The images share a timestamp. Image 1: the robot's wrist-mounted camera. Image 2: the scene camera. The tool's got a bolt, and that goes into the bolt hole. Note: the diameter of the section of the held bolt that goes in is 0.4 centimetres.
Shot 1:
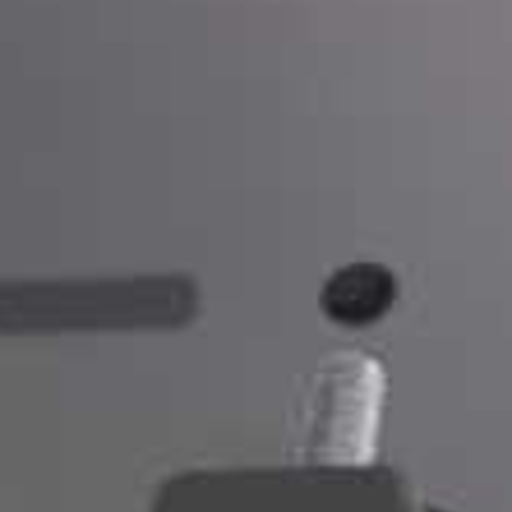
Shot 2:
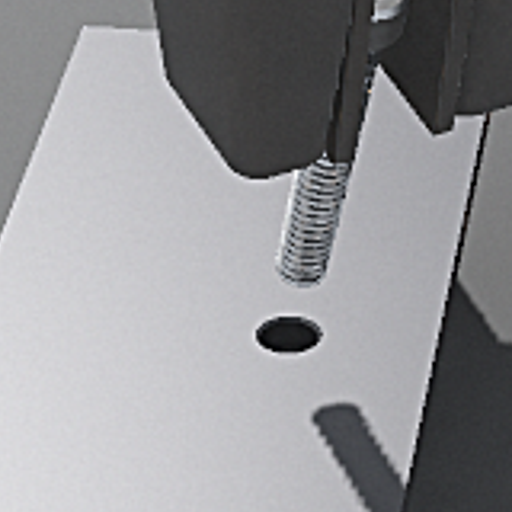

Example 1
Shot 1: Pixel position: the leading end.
(349, 378)
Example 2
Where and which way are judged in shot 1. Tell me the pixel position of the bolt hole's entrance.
(357, 297)
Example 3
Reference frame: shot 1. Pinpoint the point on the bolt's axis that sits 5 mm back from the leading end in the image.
(340, 434)
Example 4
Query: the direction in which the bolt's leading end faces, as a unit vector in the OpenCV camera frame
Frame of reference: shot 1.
[0.10, -0.75, 0.65]
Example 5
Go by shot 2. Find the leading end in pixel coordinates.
(300, 268)
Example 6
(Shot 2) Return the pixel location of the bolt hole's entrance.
(288, 334)
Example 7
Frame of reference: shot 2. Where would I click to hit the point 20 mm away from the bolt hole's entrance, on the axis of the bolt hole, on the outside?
(280, 101)
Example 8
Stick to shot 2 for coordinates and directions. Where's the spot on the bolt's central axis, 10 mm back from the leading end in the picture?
(320, 182)
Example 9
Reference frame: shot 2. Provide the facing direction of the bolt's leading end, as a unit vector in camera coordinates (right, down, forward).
[-0.19, 0.43, 0.88]
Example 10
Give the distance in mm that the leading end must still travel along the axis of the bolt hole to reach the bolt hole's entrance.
7.4 mm
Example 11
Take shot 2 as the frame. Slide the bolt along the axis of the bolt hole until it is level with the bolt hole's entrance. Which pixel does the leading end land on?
(303, 352)
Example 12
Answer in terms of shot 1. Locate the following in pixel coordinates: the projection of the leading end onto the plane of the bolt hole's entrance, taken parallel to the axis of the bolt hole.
(314, 302)
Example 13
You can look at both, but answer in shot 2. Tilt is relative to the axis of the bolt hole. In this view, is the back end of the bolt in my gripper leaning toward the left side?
No
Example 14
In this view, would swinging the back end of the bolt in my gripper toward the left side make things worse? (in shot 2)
No
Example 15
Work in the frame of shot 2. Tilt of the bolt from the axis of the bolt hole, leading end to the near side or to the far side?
Far side
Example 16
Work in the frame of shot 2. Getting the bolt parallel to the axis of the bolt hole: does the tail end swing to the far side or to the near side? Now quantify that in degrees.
20° to the far side
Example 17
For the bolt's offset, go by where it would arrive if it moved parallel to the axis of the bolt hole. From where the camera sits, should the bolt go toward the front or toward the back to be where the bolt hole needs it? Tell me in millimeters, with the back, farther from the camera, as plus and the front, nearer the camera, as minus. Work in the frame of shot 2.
+2.4 mm
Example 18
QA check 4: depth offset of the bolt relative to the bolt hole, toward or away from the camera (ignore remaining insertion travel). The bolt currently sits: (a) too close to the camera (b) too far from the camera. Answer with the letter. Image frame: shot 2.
a
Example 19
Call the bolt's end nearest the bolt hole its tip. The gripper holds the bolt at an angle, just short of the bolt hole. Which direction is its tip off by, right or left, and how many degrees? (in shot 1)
Right, 20 degrees
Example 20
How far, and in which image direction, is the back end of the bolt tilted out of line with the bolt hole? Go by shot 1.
20° to the left
